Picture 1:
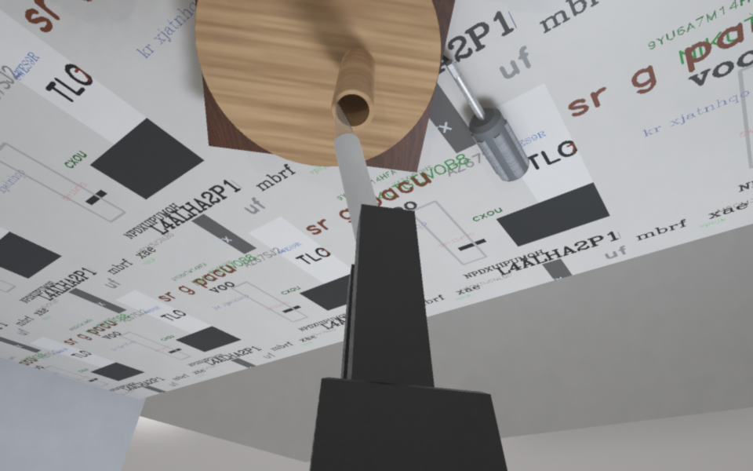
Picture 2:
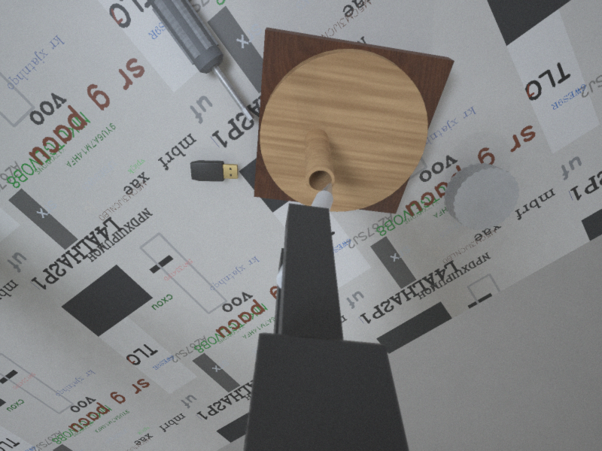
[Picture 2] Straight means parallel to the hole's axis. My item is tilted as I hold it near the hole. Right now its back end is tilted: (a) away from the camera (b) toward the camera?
b
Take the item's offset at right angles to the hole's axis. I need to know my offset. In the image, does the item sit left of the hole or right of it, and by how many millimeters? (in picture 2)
Right of it, 5.8 mm
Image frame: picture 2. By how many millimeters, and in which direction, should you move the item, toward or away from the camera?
3.0 mm toward the camera
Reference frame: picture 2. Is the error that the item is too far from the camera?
Yes
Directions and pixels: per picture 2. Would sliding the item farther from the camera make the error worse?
Yes
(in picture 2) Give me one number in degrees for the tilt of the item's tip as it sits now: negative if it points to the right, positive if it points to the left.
-10°
